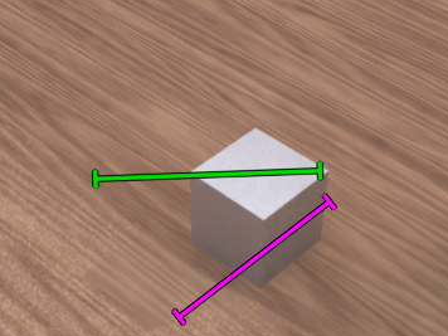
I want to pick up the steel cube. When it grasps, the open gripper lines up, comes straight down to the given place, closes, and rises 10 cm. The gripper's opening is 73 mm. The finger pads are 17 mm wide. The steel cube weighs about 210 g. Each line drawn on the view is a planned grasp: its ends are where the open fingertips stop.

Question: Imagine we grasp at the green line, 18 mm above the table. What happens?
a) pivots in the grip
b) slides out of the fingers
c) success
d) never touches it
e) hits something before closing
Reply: b
